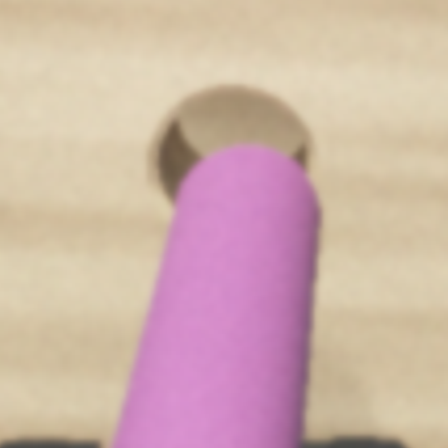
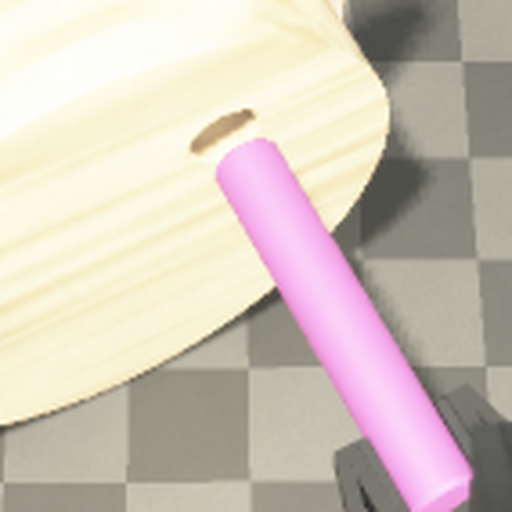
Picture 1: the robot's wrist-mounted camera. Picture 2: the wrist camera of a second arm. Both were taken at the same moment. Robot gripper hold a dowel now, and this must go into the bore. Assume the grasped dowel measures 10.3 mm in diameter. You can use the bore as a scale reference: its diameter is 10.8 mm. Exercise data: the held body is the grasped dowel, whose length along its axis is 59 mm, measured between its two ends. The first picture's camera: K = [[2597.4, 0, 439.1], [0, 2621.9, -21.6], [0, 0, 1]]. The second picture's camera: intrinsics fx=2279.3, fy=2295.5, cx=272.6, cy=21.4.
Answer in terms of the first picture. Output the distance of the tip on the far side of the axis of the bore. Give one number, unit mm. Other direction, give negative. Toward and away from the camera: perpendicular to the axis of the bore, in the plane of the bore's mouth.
+2.1
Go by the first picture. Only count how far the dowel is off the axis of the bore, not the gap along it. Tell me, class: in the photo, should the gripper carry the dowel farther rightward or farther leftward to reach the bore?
It should carry it farther leftward.
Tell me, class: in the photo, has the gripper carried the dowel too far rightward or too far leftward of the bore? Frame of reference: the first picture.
It has carried it too far rightward.
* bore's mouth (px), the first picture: (232, 168)
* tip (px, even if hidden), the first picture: (249, 213)
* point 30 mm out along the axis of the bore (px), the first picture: (203, 313)
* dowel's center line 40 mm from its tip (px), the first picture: (211, 435)
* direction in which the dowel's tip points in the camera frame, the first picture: [-0.02, -0.22, 0.98]
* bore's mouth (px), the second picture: (224, 136)
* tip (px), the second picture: (242, 157)
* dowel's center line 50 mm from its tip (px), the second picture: (413, 446)
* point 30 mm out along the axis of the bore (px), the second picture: (323, 304)
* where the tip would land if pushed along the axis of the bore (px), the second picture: (233, 140)
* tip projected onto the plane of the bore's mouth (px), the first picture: (251, 200)
